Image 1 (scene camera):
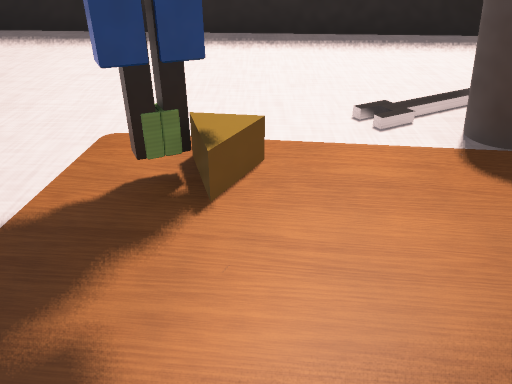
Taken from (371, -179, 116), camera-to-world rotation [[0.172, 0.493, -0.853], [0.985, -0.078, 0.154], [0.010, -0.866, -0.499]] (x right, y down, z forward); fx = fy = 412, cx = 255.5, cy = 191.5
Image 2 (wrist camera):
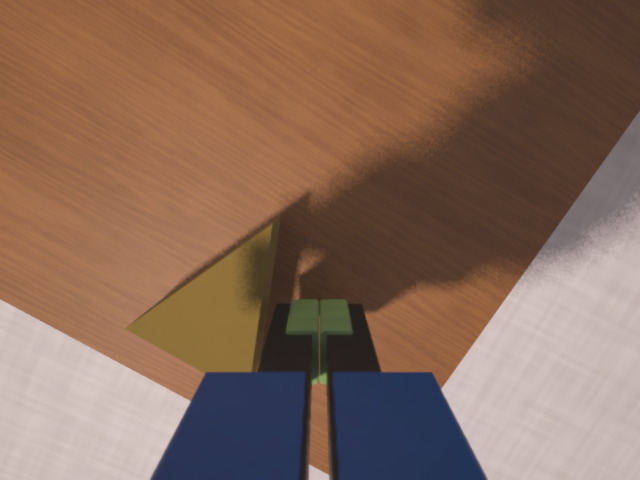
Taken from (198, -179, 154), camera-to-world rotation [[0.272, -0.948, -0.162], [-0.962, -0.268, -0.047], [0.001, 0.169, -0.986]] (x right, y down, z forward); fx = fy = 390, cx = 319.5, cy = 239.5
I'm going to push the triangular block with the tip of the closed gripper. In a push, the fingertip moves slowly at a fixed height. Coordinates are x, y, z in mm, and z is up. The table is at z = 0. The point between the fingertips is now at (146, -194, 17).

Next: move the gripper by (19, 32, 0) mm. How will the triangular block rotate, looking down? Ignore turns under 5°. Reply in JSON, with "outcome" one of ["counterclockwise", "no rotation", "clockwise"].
{"outcome": "counterclockwise"}
